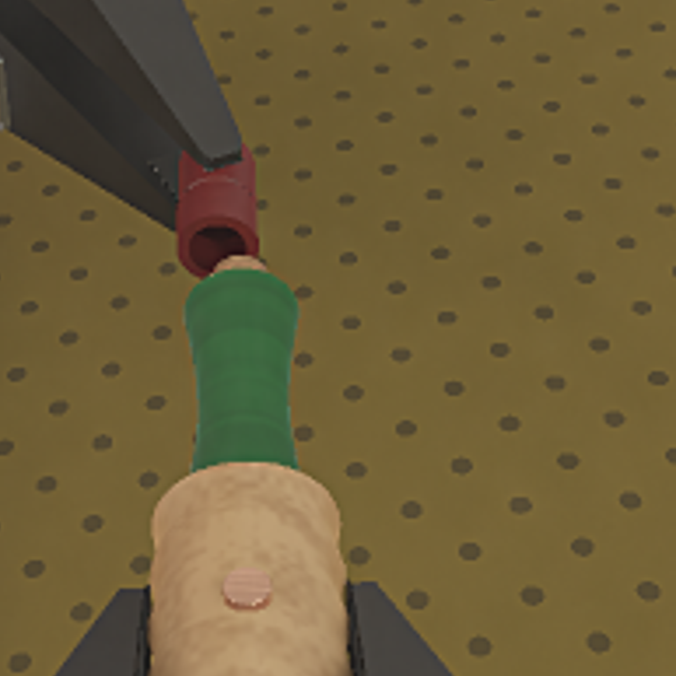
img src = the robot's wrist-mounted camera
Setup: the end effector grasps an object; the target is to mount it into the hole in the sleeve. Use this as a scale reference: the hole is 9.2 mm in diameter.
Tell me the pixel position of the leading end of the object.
[240, 277]
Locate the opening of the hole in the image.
[217, 249]
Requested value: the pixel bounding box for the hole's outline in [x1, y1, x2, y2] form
[188, 225, 246, 272]
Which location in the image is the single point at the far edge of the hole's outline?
[218, 272]
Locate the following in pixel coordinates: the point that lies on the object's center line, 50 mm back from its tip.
[246, 524]
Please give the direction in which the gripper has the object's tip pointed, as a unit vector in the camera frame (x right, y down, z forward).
[-0.03, -0.68, 0.74]
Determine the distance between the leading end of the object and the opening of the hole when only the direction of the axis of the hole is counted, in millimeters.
10.1 mm
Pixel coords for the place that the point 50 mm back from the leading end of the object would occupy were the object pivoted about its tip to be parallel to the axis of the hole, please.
[246, 524]
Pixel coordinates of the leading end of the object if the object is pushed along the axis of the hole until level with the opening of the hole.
[239, 237]
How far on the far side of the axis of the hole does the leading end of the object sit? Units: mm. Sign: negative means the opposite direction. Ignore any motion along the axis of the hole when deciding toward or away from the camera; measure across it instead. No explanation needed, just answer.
-2.2
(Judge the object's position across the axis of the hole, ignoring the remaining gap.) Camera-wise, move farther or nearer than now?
Farther
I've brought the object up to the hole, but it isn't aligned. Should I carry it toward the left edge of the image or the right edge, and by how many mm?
The left edge, 3.4 mm
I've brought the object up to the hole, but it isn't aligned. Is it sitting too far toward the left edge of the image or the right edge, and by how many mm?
The right edge, 3.4 mm
